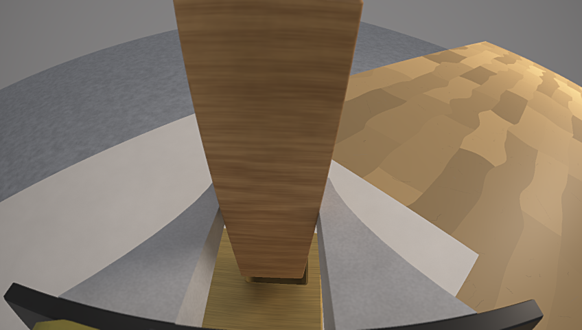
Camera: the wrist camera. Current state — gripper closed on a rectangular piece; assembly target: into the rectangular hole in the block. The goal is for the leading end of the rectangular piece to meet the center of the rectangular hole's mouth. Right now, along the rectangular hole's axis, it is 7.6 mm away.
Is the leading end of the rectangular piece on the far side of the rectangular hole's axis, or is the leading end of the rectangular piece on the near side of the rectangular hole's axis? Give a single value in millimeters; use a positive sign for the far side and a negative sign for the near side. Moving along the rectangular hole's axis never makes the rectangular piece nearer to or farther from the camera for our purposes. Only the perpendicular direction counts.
-0.2
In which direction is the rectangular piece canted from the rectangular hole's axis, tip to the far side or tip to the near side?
Far side
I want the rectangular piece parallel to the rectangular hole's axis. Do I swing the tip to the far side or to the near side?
Near side
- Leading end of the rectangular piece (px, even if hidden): (272, 256)
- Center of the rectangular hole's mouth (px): (277, 262)
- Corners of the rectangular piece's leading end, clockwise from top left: (245, 236), (301, 238), (301, 277), (242, 275)
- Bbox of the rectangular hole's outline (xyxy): [245, 242, 306, 284]
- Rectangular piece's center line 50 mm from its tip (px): (271, 204)
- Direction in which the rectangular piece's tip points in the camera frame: [-0.04, 0.63, 0.77]
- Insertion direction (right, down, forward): [-0.03, 0.69, 0.72]
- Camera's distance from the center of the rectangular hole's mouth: 15.7 cm
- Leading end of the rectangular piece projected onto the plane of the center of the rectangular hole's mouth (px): (272, 263)
